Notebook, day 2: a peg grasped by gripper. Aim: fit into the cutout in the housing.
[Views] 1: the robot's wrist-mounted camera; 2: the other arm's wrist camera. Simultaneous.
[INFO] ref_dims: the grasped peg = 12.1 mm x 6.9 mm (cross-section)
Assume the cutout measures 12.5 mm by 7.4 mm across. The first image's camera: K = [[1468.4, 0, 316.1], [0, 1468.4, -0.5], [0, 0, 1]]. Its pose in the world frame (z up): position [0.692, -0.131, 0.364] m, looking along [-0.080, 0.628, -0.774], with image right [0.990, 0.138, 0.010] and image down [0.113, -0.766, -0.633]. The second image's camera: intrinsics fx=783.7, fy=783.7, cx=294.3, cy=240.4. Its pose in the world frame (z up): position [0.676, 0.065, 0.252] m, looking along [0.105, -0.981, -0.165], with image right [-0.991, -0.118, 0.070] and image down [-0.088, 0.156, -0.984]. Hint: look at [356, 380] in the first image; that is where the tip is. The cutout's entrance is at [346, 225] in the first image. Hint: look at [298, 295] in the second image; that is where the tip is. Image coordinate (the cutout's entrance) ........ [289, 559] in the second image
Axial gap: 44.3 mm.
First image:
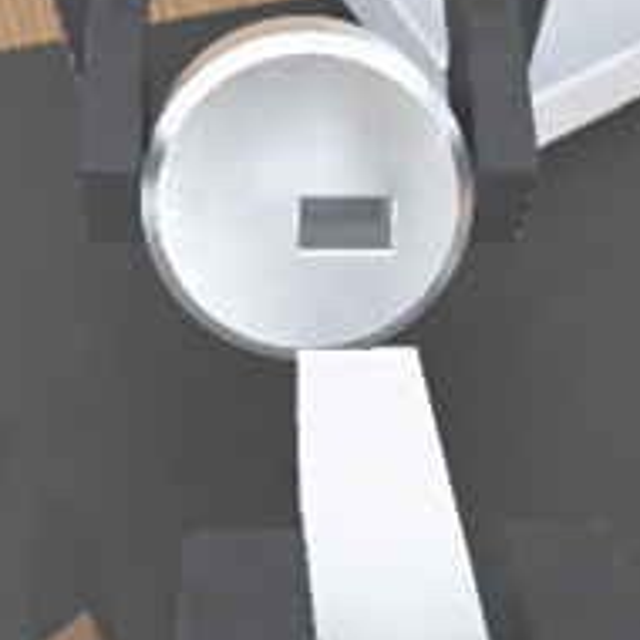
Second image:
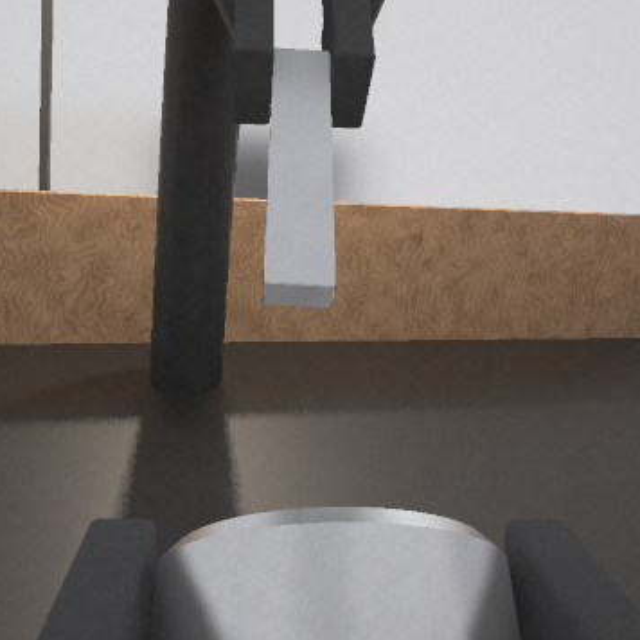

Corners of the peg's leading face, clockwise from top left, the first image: [298, 349], [415, 348], [414, 411], [298, 412]
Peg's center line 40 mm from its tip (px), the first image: [385, 589]
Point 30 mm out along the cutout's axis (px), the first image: [366, 292]
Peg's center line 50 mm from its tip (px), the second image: [300, 98]
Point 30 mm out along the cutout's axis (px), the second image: [288, 357]
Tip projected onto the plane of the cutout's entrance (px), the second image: [303, 568]
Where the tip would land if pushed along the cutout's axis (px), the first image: [329, 261]
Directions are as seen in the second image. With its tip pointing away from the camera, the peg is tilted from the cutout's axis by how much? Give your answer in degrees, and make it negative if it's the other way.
-2.5
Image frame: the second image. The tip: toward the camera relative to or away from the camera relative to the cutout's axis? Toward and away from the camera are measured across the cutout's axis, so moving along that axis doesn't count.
Away
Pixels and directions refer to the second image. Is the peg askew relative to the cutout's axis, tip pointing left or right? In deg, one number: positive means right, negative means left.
-1.3
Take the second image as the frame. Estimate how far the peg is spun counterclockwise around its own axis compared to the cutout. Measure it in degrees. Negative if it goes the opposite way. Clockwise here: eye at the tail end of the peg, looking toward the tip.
1.0
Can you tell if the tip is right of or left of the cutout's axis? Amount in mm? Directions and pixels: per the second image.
Right, 1.8 mm
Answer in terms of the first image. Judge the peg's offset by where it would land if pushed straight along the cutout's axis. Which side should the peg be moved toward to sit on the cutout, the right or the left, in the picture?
right
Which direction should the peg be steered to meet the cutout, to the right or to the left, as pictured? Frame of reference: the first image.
It should be steered to the right.
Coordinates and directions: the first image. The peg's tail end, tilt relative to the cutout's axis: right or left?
Left
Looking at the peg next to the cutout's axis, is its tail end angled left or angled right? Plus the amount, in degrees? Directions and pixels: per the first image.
Left, 2.1°
